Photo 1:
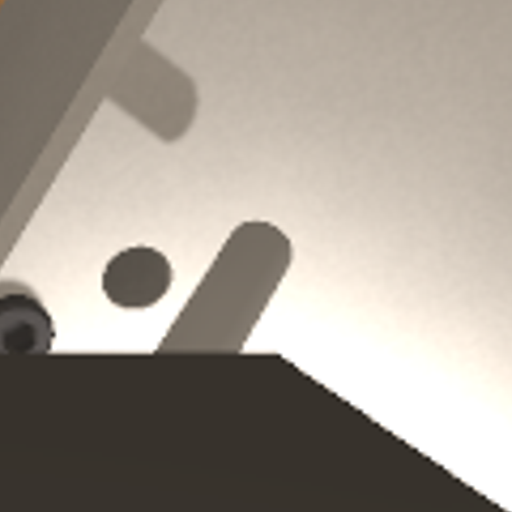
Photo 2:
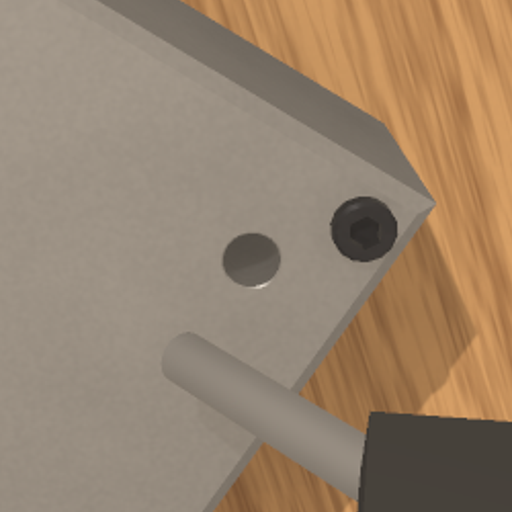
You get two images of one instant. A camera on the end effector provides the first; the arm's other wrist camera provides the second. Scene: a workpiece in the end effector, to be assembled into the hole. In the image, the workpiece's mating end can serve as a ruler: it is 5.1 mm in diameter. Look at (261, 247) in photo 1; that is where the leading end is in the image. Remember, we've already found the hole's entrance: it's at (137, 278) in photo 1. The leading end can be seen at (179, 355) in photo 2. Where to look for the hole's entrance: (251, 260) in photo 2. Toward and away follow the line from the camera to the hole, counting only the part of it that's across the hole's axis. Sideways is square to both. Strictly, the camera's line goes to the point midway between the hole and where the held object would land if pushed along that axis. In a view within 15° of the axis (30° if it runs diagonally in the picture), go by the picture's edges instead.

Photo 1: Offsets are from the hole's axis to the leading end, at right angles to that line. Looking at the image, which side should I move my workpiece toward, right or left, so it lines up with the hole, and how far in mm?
Left, 9.8 mm
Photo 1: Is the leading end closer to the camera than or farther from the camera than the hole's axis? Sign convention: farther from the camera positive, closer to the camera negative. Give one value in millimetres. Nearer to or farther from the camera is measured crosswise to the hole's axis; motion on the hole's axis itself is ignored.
-1.1
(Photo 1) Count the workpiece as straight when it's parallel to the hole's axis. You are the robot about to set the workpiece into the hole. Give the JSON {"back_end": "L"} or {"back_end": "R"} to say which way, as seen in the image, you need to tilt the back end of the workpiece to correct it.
{"back_end": "R"}
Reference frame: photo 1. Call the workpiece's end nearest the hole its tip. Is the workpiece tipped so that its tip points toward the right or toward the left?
Its tip points toward the right.
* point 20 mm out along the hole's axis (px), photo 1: (212, 391)
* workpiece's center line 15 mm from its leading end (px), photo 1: (212, 326)
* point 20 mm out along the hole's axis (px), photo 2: (275, 346)
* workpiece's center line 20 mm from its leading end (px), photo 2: (318, 441)
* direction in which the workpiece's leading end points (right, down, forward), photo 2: [-0.53, -0.26, 0.81]
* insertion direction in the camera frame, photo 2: [0.02, -0.31, 0.95]
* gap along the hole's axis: 8.7 mm
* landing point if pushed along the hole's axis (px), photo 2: (174, 317)
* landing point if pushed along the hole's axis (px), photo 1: (225, 204)
